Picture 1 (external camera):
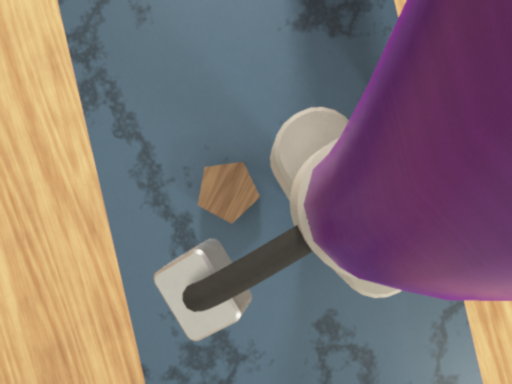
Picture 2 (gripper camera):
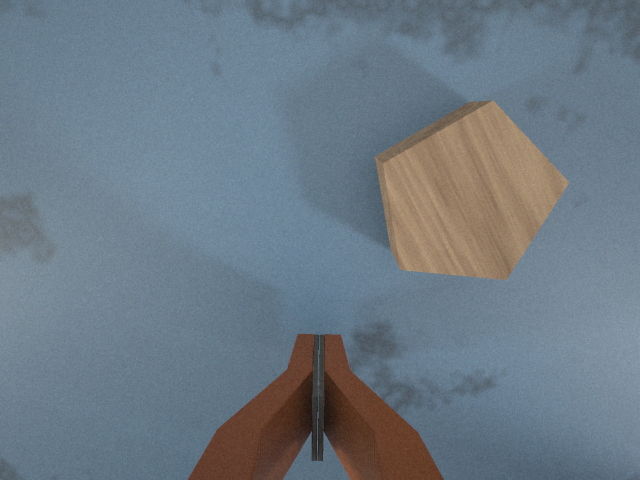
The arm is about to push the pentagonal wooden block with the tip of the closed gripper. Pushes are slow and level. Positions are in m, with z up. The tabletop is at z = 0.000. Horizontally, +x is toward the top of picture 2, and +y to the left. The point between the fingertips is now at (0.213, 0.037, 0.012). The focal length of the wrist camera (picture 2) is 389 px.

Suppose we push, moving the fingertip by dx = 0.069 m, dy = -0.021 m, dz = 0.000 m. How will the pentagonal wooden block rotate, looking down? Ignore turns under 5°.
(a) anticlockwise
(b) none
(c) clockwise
c
